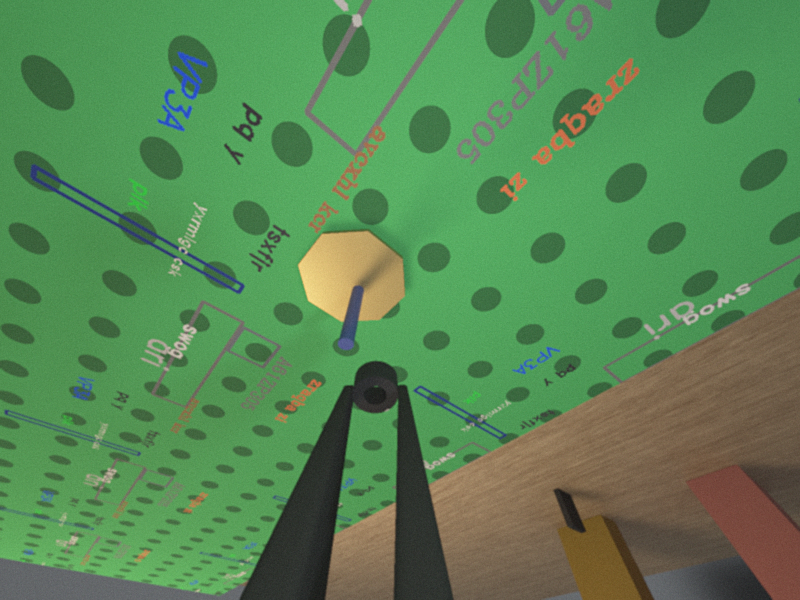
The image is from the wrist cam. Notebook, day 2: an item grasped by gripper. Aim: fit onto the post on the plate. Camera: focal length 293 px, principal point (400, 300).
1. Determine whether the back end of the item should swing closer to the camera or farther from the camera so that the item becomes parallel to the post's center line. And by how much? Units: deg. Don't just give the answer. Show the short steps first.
If it were straight, the item would be seen about 49° from end-on
It's seen about 37° from end-on
Its back end leans 49 - 37 = 12° closer to the camera, so its leading end points farther from the camera
Answer: 12 degrees farther
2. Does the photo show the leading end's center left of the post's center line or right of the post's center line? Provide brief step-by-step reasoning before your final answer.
Leading end at (376, 378), post at (345, 344)
Gap along the axis ≈ 21.6 mm
Pushed straight on, it lands at (379, 347)
Its miss has a component of 33.4 px right
Scale that way ≈ 1.83 px/mm
Offset = 33.4 / 1.83 = 18.3 mm
Answer: Right
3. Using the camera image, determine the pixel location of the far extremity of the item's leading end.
(373, 395)
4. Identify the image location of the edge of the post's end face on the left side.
(337, 343)
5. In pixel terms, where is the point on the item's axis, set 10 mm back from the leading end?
(375, 392)
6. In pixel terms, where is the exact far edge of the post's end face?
(345, 349)
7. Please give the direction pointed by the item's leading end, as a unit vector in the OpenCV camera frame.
[-0.04, -0.38, 0.92]
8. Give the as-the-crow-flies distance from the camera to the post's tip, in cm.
16.5 cm
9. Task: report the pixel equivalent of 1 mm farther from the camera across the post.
1.3
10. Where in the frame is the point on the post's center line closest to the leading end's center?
(338, 374)
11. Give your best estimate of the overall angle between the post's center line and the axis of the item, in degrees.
12
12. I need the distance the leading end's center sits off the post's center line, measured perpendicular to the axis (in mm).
18.2
